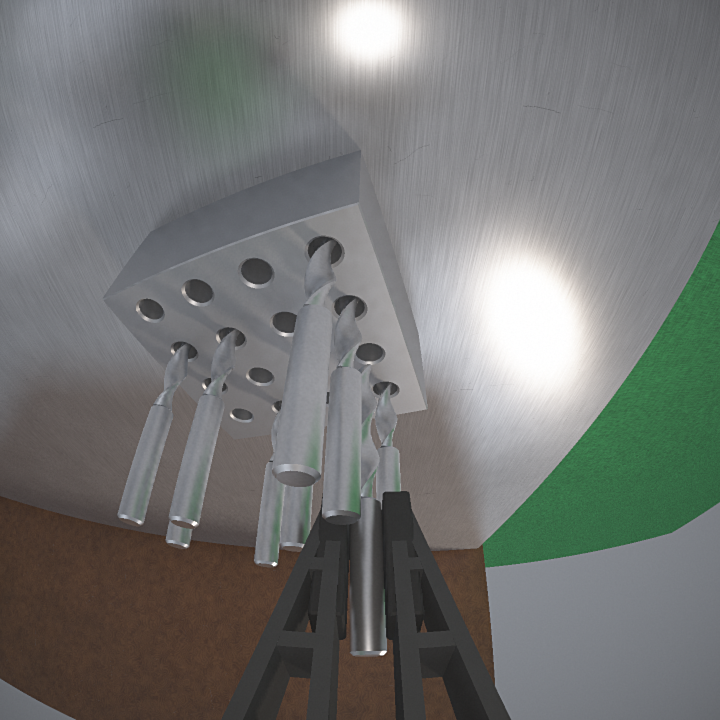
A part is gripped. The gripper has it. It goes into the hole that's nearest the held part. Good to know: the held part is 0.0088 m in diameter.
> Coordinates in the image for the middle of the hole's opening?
[369, 354]

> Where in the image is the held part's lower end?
[363, 371]

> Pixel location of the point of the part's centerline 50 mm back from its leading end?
[365, 496]

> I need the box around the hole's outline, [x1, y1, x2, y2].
[355, 344, 382, 363]

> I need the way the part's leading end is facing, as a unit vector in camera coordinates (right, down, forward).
[-0.02, -0.69, 0.72]

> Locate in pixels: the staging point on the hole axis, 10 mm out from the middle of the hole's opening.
[369, 375]

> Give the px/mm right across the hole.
2.7

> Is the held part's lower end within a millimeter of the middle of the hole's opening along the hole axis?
No

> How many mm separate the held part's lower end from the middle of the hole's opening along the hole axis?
8 mm

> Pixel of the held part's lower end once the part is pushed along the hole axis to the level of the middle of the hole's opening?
[363, 355]

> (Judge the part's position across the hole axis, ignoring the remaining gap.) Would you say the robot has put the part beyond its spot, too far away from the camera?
Yes

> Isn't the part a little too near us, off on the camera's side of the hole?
No

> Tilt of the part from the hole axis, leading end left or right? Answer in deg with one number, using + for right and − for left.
-1

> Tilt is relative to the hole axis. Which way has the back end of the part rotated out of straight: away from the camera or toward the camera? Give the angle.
Toward the camera, 5°

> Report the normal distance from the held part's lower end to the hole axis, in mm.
2 mm
